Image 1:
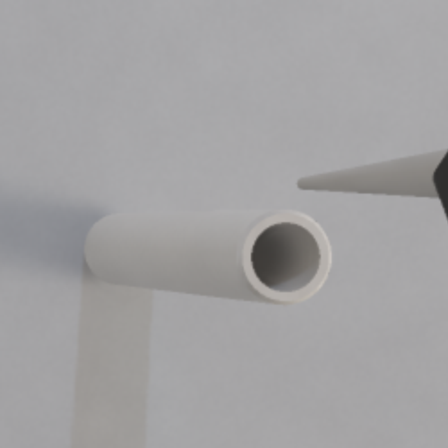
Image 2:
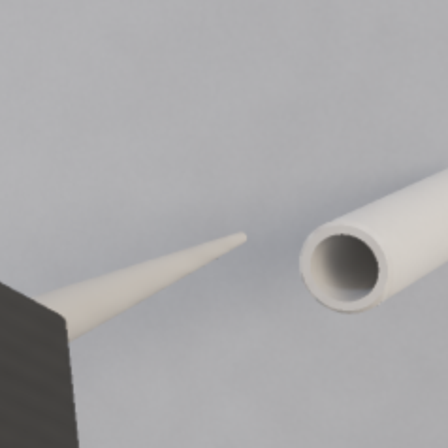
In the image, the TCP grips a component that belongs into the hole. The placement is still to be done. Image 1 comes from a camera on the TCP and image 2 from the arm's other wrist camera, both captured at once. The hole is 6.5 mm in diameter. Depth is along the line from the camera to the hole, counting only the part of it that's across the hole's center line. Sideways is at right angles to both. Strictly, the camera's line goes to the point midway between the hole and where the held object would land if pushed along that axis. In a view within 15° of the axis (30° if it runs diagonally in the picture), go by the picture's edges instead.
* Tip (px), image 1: (303, 183)
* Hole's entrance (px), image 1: (285, 257)
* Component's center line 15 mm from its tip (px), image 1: (379, 178)
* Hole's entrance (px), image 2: (344, 268)
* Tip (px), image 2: (241, 237)
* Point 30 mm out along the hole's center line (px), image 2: (220, 334)
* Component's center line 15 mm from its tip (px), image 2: (166, 270)
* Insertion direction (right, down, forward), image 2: [0.58, -0.11, 0.81]
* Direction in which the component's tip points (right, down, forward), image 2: [0.61, -0.14, 0.78]
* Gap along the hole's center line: 11 mm
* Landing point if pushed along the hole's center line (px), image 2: (282, 220)
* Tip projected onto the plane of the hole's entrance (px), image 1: (253, 186)

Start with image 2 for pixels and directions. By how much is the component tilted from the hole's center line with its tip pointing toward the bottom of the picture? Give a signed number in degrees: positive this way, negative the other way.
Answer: 0

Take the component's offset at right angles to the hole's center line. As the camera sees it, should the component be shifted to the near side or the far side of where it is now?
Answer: the near side

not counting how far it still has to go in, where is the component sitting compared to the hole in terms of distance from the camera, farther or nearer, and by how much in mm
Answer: farther, 3 mm

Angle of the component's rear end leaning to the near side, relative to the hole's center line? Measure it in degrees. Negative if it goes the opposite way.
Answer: -3

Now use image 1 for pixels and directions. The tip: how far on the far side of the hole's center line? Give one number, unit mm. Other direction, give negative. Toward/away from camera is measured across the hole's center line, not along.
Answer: -3

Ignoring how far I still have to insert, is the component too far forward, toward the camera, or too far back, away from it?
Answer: It's too far forward.

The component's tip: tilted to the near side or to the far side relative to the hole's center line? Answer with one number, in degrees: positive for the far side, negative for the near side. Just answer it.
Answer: 3

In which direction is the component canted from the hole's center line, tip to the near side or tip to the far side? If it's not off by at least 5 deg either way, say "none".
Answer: none
